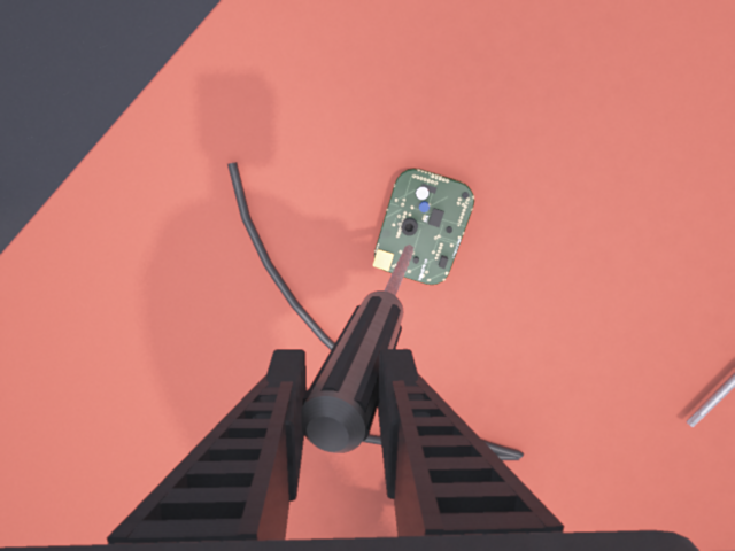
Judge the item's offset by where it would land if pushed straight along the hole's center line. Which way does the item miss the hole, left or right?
right
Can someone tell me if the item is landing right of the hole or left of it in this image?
It's landing right of it.
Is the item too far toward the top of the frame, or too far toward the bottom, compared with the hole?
Too far toward the bottom
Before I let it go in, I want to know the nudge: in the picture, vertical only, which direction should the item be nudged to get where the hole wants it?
Up
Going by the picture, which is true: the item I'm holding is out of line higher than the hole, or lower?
lower
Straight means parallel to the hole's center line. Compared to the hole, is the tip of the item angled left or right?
Right.
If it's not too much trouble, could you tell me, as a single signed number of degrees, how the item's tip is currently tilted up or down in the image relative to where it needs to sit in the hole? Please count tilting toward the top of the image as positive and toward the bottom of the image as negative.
+3°
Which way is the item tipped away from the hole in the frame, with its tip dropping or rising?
rising
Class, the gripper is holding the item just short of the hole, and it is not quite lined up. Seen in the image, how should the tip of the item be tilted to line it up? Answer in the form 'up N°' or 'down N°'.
down 3°
